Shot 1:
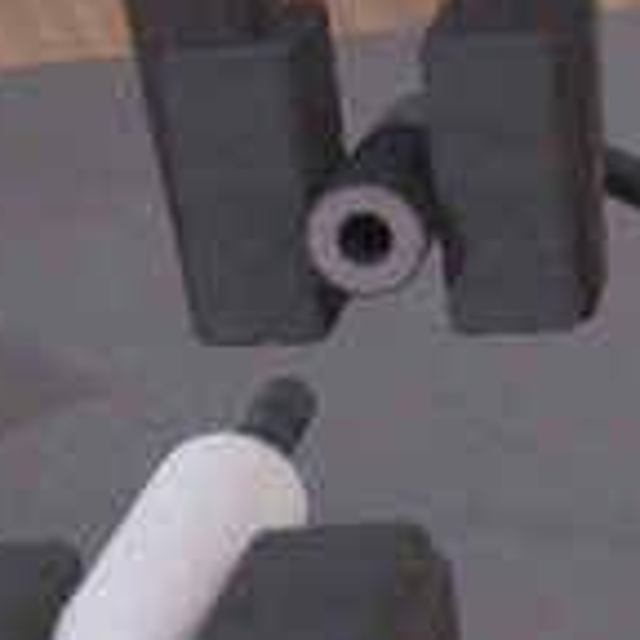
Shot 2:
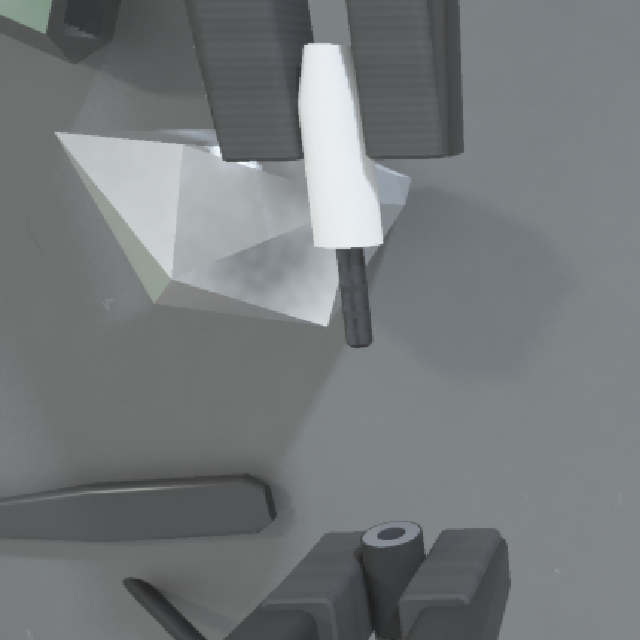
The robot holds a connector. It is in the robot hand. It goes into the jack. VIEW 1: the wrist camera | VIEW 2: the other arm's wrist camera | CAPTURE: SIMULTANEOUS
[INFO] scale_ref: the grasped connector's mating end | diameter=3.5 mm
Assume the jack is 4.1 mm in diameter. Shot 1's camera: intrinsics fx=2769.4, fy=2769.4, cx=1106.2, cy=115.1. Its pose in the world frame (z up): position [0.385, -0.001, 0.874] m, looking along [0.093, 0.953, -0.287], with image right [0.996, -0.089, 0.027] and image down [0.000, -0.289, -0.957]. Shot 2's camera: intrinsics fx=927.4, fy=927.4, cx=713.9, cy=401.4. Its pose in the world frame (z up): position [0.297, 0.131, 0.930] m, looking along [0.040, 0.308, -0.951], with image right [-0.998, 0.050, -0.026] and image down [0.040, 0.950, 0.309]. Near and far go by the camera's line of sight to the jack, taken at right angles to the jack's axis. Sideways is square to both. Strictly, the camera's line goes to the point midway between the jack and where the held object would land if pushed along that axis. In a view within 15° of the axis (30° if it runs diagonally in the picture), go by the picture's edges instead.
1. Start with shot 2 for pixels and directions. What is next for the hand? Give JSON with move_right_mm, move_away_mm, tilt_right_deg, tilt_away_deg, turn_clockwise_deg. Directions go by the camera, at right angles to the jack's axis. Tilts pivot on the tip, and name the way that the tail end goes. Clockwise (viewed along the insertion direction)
{"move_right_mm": 0.6, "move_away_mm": -1.4, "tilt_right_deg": -2, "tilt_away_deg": -2, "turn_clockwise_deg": 0}
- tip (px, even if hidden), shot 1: (289, 400)
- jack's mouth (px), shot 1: (364, 239)
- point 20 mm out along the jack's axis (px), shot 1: (301, 336)
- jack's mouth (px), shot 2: (391, 534)
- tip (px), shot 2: (360, 346)
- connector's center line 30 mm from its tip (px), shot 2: (335, 118)
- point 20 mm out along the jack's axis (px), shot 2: (373, 405)
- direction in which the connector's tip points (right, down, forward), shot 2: [0.00, 0.96, 0.28]
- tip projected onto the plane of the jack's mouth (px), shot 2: (386, 530)
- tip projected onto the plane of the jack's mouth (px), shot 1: (381, 253)
